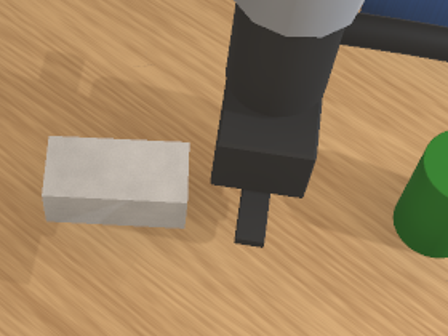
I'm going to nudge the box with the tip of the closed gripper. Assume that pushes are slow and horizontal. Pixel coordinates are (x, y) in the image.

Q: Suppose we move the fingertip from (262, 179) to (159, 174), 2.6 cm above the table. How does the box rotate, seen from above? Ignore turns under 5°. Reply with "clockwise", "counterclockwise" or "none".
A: none

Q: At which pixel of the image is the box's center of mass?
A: (117, 182)

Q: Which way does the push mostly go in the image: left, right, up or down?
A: left
